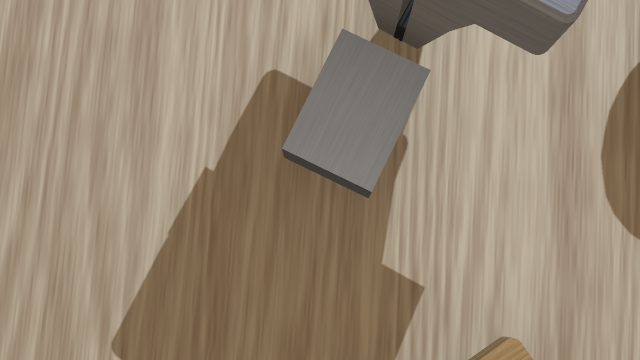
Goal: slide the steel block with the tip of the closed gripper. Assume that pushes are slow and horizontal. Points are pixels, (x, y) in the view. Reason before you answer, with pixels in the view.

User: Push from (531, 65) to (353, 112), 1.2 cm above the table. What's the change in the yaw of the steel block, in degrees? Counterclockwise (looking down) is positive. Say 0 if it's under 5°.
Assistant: Center of mass: (355, 114)
Looking along the push, its line passes 0.1 cm right of the center of mass.
The fingertip meets that side 41° from head-on, so it slides along it, and the force ends up right of the center of mass.
That turns it counterclockwise.
Answer: 22
